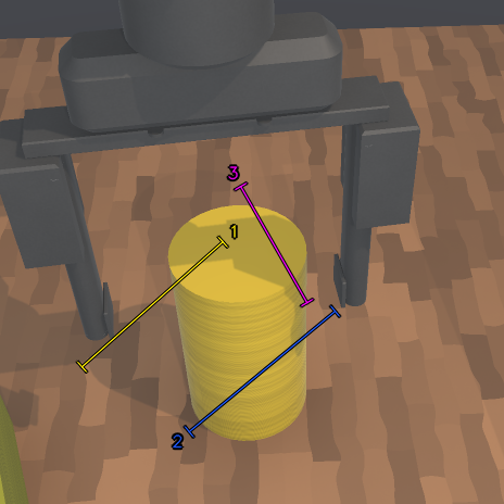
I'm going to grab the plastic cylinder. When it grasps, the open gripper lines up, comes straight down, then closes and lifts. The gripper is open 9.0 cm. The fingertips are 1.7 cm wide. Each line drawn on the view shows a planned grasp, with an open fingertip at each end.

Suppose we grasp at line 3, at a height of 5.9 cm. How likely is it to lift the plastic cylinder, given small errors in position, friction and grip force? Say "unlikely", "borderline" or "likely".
unlikely
